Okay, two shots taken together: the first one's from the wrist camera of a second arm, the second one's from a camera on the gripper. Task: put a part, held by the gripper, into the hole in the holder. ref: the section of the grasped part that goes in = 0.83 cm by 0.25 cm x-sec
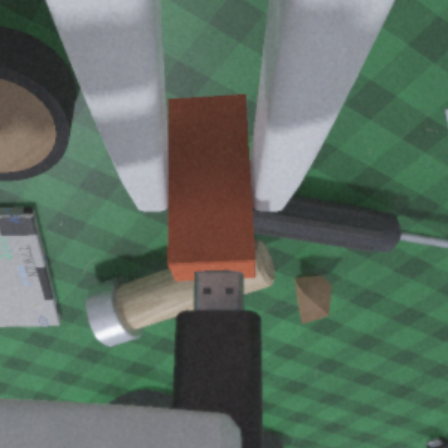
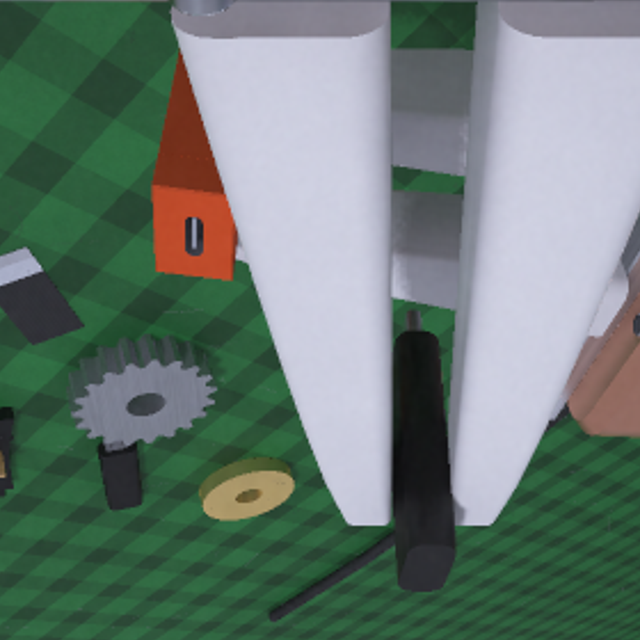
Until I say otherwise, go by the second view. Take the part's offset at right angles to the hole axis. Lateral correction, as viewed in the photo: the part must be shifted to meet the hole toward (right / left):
Left
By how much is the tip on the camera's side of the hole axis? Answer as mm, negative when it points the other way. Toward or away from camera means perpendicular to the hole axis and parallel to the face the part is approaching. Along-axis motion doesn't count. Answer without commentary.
-5
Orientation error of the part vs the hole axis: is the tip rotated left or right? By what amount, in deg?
Left, 2 deg
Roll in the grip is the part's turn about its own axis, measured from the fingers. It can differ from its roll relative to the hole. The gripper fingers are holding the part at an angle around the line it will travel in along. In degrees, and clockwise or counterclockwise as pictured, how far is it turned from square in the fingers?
9 degrees, clockwise
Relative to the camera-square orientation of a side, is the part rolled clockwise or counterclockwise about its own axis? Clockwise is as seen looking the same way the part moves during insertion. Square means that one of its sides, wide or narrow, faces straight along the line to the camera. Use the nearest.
Clockwise
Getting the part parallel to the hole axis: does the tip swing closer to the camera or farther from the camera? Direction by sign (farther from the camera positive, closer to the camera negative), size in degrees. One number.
-2
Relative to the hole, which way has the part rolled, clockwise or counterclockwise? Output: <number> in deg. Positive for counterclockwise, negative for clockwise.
1
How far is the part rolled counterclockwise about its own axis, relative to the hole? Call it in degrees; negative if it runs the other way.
1
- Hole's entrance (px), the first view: (213, 272)
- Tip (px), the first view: (219, 273)
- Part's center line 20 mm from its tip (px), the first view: (217, 400)
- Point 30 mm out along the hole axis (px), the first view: (217, 413)
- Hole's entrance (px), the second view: (194, 236)
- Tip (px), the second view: (410, 326)
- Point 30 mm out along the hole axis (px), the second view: (171, 378)
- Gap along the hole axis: 11 mm
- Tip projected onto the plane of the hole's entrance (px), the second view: (409, 277)
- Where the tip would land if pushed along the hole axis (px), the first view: (217, 210)
